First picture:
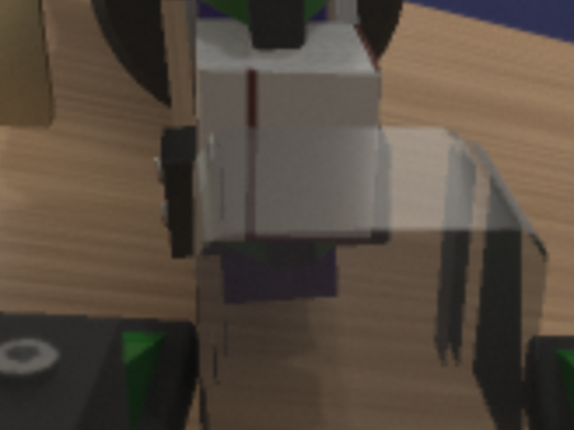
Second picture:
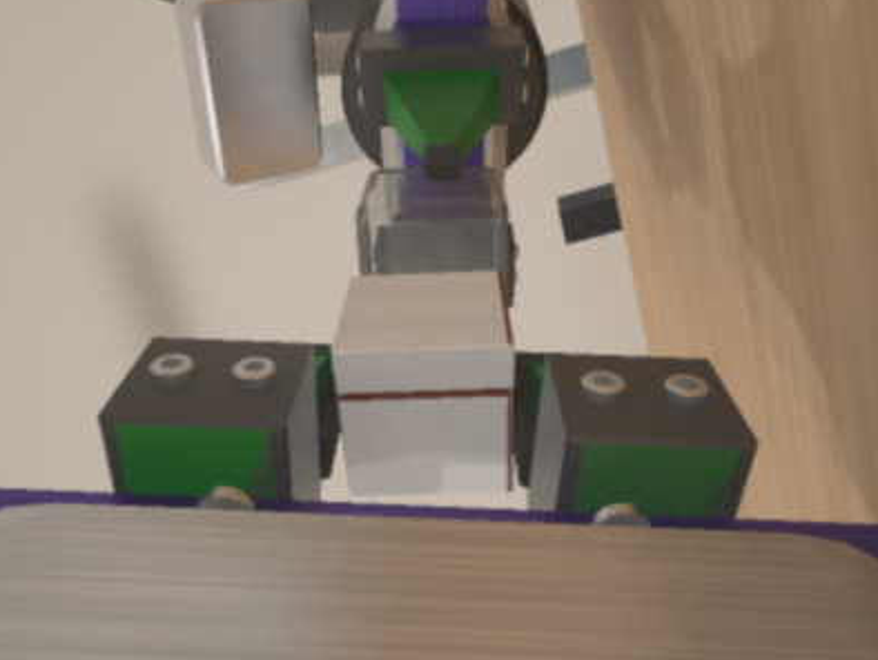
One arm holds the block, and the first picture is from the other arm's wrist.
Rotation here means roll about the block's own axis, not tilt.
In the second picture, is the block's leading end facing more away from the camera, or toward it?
Away

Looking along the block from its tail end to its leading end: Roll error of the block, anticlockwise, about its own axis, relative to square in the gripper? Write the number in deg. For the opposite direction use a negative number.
4.8
